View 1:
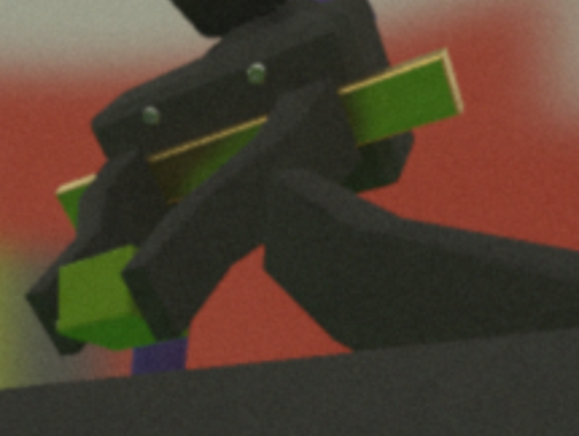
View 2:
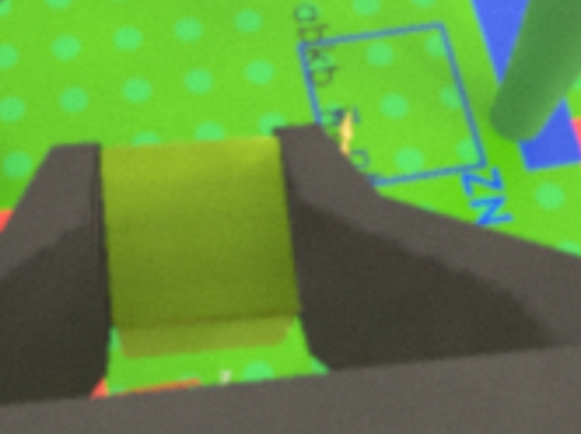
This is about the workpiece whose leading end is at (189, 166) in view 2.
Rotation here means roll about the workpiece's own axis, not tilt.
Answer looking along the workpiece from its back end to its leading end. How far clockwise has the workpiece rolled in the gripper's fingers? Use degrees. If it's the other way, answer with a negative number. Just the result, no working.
+3
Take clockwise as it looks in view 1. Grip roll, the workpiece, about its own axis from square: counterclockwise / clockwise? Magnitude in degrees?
Counterclockwise, 3°
